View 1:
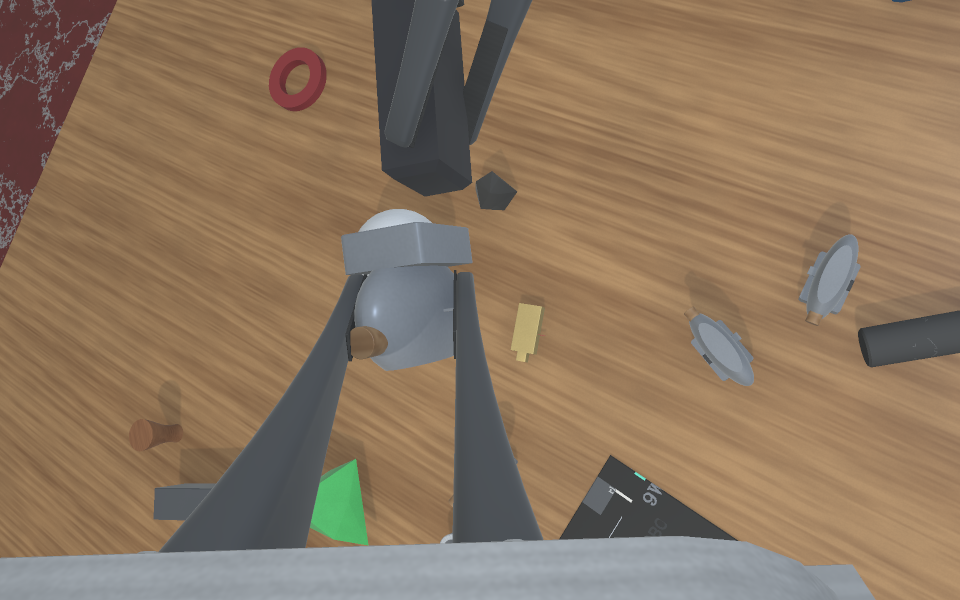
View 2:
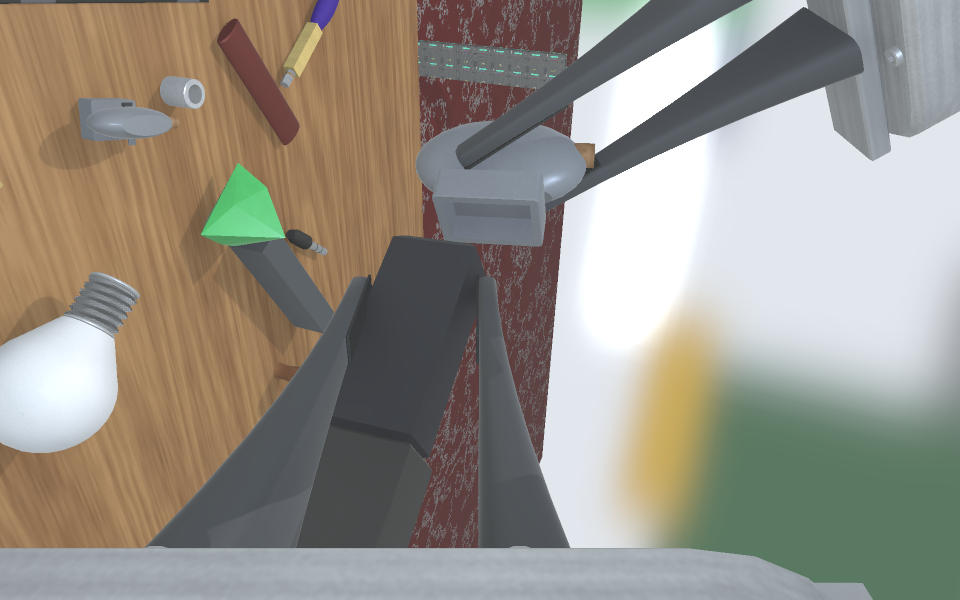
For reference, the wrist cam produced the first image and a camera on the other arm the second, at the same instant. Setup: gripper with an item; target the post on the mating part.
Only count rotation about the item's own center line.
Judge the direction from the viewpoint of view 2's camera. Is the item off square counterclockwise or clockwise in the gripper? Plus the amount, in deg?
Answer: 24 deg clockwise
